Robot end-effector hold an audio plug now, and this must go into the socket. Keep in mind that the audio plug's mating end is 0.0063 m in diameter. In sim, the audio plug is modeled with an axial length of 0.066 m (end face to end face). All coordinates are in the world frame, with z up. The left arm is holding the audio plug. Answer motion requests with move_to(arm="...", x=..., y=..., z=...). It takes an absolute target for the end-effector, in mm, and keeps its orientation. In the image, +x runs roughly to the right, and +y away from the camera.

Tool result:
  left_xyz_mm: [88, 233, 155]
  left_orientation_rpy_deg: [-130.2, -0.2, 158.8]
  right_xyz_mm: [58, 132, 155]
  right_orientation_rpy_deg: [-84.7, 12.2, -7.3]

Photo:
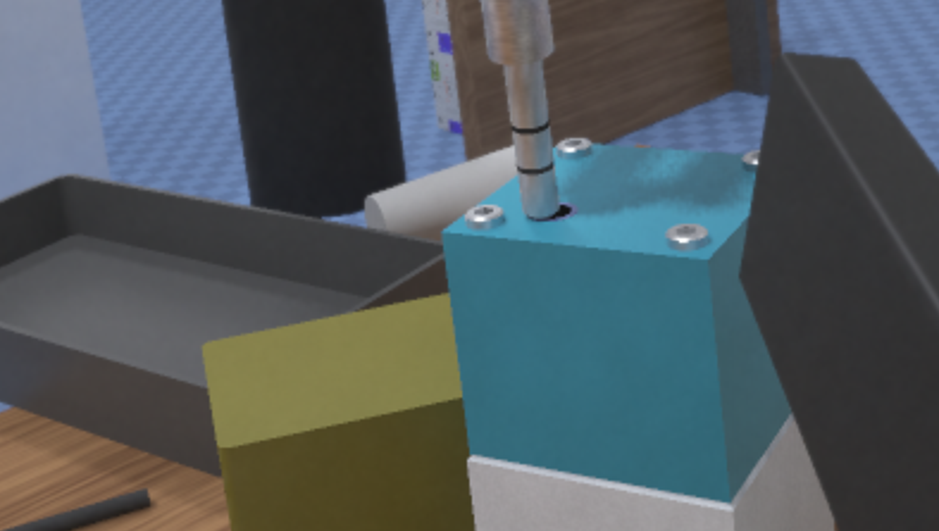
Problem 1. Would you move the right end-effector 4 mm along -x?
move_to(arm="right", x=54, y=132, z=155)
